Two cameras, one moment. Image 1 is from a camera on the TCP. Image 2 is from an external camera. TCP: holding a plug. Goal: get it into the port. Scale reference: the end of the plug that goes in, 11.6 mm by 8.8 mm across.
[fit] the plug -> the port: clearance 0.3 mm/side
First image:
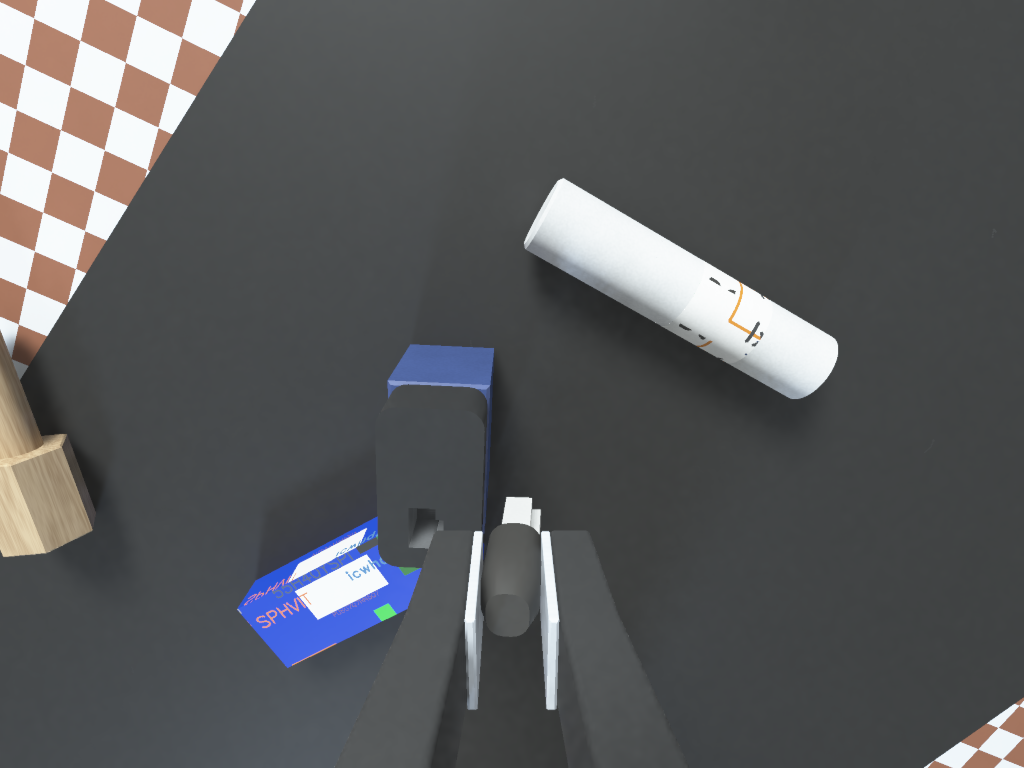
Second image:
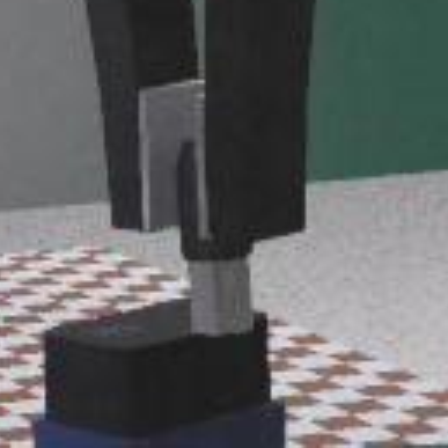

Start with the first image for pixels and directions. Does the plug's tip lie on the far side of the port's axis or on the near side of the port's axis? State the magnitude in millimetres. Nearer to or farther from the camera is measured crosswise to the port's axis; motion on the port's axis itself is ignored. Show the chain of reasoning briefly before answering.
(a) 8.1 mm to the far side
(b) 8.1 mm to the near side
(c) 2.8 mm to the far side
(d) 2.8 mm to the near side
The first image: leading end at (519, 517), port at (421, 528)
The second image: leading end at (223, 331), port at (113, 330)
Let g be the gap along the axis, d the offset away from the first image's camera, and s the offset to the right in the first image
s ≈ 25.1 mm
In the first image it looks -8.5 mm out along the axis: 0.54 g + 0.83 d - 0.12 s = -8.5
In the second image it looks -0.6 mm out along the axis: 0.98 g - 0.14 d - 0.16 s = -0.6
Solving: g = 2.3 mm, d = -8.1 mm
Final answer: b
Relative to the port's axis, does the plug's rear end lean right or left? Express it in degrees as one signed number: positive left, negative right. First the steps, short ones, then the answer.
Leading end at (519, 517)
30 mm back along its center line: (510, 587)
If it were straight, that would be at (520, 590)
The difference has a component of 10.5 px left
At about 4.68 px/mm, that's 10.5 / 4.68 = 2.2 mm
Its rear end leans asin(2.2 / 30) = 4° that way, so its leading end points right
Final answer: 4
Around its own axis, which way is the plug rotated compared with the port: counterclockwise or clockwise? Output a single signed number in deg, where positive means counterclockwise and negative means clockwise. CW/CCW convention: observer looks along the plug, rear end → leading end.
3
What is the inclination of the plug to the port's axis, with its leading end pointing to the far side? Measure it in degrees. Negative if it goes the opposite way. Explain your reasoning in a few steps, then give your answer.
Leading end at (519, 517)
30 mm back along its center line: (510, 587)
If it were straight, that would be at (520, 590)
The difference has a component of 1.6 px to the near side
At about 3.97 px/mm, that's 1.6 / 3.97 = 0.4 mm
Its rear end leans asin(0.4 / 30) = 1° that way, so its leading end points to the far side
Final answer: 1
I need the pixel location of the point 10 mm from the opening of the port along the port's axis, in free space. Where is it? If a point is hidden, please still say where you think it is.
(416, 550)
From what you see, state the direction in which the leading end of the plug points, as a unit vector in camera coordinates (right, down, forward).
[0.07, -0.29, 0.95]
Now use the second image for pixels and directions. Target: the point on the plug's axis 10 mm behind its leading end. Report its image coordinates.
(219, 281)
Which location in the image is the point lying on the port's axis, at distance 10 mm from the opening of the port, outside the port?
(111, 282)
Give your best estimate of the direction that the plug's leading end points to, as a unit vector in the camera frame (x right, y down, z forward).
[0.07, 0.99, -0.10]
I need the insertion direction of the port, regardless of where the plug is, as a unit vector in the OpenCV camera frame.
[0.04, 1.00, -0.03]
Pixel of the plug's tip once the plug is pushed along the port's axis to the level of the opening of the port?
(224, 342)
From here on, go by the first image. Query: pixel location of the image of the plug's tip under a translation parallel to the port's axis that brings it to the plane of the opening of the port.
(519, 512)
